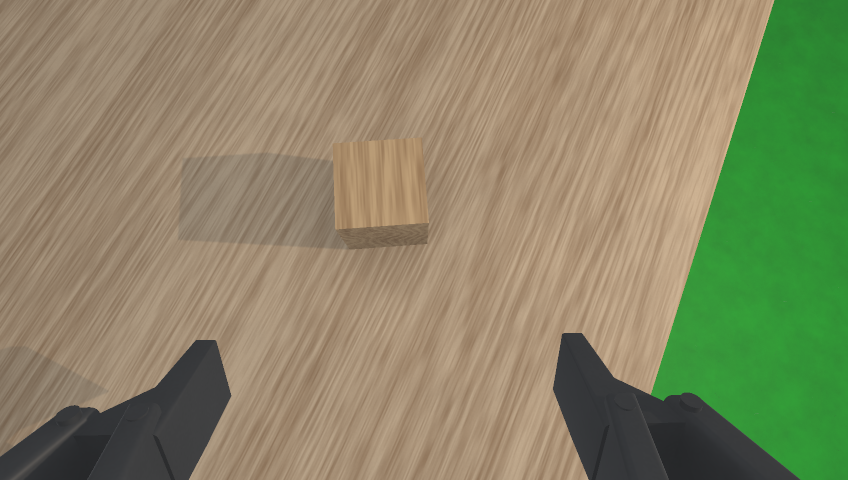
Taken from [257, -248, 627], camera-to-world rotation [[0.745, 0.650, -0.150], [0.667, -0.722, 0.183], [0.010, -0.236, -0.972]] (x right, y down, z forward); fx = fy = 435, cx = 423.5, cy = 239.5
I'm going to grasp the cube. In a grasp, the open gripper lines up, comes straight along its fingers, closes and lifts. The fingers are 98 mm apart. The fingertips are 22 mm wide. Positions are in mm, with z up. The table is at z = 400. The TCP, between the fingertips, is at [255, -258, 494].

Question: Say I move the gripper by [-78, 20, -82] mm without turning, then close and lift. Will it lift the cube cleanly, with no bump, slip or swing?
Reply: No.

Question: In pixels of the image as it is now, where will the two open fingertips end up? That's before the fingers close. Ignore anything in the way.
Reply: [219, 224] and [410, 221]

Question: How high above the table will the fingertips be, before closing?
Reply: 12 mm

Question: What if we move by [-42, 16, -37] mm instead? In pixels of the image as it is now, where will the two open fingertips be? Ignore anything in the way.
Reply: [223, 259] and [470, 255]

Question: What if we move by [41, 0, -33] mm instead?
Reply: [344, 445] and [620, 439]

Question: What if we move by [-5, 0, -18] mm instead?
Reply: [237, 356] and [529, 350]

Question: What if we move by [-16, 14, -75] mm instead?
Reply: [293, 313] and [499, 309]
